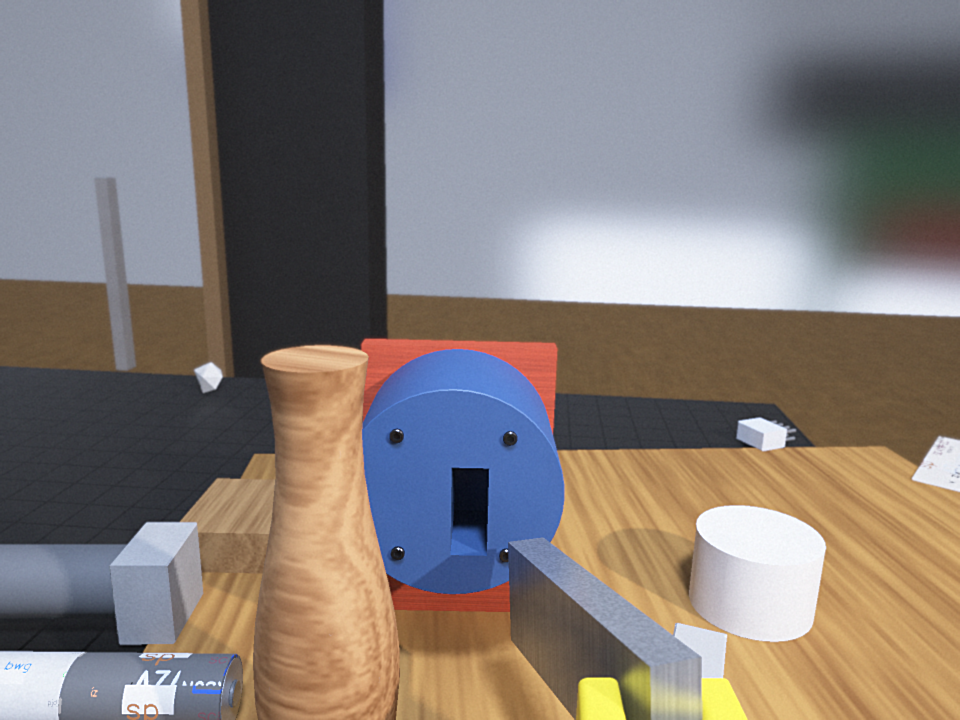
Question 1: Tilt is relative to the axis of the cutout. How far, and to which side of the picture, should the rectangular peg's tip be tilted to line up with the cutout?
18° to the right

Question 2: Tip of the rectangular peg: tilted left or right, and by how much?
Left by 18°

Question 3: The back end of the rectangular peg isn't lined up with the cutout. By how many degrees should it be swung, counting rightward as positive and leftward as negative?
-18°

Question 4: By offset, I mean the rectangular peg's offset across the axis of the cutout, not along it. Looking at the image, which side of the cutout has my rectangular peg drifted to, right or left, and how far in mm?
Right, 15.0 mm

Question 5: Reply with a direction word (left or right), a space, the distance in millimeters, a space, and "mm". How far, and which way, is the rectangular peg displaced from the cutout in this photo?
right 15.0 mm

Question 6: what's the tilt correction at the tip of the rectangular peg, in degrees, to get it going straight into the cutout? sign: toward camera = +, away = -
+11°

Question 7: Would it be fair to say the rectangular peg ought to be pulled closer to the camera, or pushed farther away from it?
pulled

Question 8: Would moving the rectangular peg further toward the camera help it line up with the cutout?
Yes

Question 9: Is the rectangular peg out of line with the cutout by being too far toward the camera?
No
